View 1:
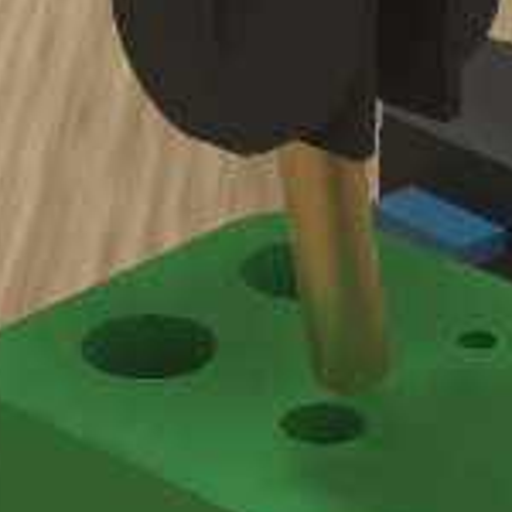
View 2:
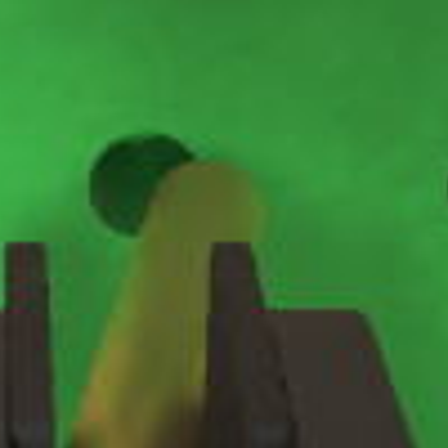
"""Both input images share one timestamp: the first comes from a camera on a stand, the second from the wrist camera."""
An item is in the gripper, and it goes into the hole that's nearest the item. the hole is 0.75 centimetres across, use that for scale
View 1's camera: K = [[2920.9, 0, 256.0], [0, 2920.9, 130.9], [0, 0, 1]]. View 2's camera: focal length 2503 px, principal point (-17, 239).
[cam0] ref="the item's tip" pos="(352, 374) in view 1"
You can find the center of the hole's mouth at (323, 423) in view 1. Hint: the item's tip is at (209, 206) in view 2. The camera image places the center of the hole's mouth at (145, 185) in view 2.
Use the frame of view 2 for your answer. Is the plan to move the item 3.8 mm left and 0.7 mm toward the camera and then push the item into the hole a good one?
Not yet. Tilt the item's back end 12° right, pivoting on its leading end. Then make that move, and guide it straight in.
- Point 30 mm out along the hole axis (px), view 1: (325, 108)
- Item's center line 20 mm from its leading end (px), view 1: (325, 187)
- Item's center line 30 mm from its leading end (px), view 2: (140, 438)
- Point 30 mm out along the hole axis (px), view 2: (178, 408)
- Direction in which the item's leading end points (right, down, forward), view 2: [0.20, -0.42, 0.88]
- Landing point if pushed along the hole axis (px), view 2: (205, 185)
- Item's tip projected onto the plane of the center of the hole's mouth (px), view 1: (352, 407)
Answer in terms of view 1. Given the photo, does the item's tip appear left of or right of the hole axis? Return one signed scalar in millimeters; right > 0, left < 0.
2.5
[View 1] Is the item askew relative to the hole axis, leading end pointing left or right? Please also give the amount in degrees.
Right, 7°
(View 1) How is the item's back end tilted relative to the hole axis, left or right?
Left
